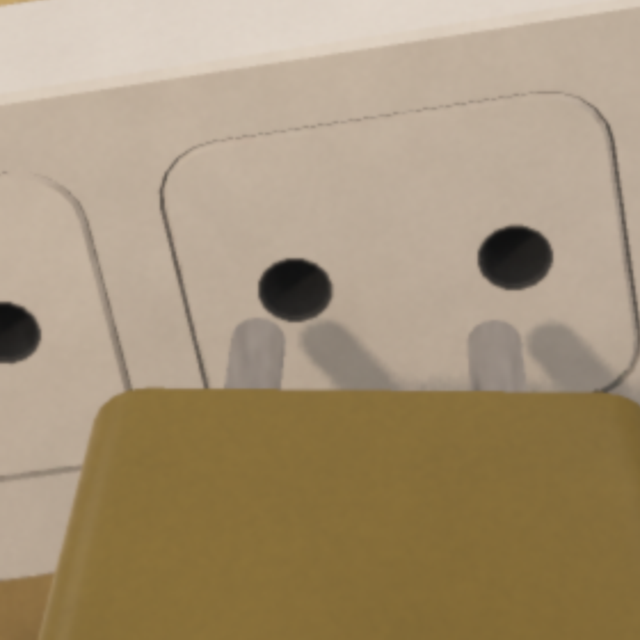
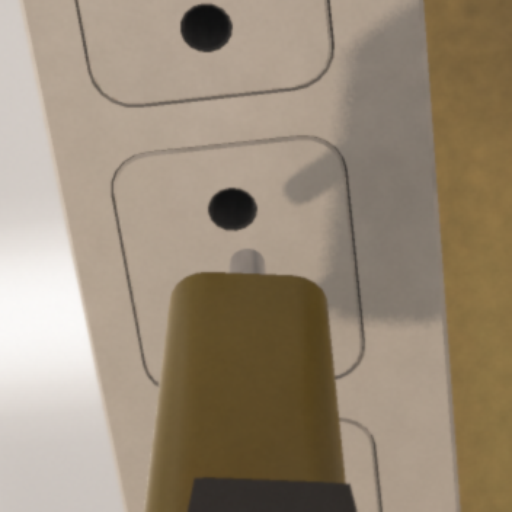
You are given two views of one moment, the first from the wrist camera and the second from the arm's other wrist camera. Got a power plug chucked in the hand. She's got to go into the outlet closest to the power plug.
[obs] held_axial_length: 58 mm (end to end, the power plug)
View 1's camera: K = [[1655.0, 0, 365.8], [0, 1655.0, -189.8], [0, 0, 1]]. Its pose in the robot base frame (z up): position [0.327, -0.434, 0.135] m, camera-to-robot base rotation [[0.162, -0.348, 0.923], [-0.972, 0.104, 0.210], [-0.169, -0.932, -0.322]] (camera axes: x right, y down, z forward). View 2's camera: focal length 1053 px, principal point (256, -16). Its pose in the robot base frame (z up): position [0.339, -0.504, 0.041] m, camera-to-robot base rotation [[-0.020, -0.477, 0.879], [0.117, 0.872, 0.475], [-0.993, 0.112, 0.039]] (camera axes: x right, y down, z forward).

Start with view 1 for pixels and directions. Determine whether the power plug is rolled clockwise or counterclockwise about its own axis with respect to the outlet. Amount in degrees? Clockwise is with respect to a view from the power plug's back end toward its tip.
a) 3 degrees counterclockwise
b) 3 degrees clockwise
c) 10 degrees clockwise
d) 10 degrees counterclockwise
c
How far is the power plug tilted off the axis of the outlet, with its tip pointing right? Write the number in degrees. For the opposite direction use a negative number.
+1
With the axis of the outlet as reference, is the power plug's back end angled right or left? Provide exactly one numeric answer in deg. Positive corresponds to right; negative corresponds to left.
-1
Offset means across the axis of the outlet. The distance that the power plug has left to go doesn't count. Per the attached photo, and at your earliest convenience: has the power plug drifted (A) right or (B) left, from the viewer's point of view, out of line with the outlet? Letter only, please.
B
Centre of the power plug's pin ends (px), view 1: (376, 337)
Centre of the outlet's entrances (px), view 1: (404, 274)
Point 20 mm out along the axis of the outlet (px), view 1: (410, 434)
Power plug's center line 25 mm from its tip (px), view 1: (372, 574)
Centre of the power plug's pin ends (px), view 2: (243, 324)
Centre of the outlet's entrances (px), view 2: (241, 271)
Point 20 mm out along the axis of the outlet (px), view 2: (239, 372)
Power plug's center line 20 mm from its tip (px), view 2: (241, 442)
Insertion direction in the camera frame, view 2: [0.00, -0.33, 0.95]
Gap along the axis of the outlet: 8.0 mm
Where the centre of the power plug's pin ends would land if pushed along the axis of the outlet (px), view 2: (244, 287)
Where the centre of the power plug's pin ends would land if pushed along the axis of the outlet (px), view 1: (375, 279)
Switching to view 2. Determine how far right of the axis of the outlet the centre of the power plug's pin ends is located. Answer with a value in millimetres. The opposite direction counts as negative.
+0.4
